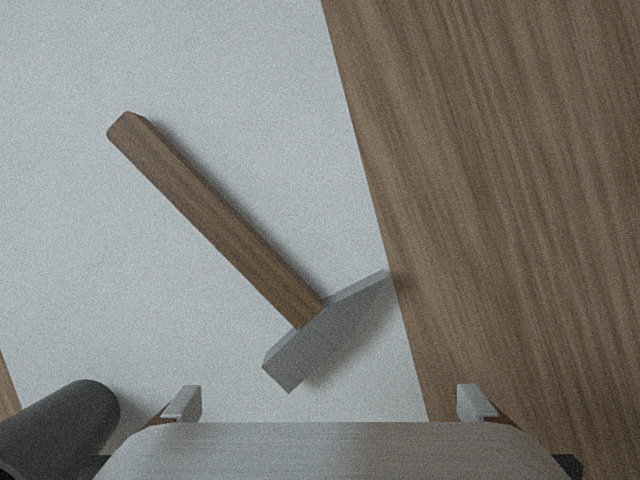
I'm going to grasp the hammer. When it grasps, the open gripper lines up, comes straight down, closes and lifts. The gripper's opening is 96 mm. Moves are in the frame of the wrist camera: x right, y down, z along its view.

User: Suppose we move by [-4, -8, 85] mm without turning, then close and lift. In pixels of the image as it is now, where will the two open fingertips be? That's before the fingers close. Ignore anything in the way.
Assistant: [235, 331] and [403, 330]

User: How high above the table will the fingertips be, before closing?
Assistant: 29 mm

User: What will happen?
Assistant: The fingers miss it, and close on air.
